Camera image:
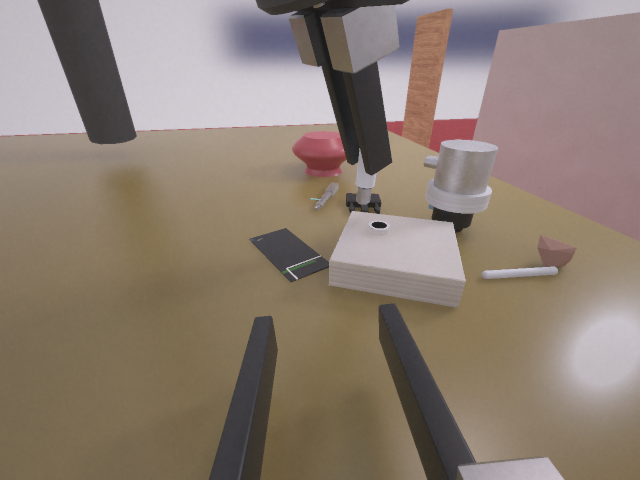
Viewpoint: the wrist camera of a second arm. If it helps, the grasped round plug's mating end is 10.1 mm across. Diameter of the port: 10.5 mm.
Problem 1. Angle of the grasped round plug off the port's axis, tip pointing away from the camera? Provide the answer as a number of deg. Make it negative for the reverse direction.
+3.3

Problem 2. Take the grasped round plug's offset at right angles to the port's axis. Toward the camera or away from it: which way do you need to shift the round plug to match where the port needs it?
Toward

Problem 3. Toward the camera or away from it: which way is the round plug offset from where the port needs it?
Away
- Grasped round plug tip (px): (362, 202)
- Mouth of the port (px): (379, 225)
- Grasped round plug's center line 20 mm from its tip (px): (366, 176)
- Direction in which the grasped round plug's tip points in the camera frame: [-0.04, 0.83, 0.55]
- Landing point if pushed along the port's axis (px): (361, 214)
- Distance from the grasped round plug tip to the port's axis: 19.8 mm
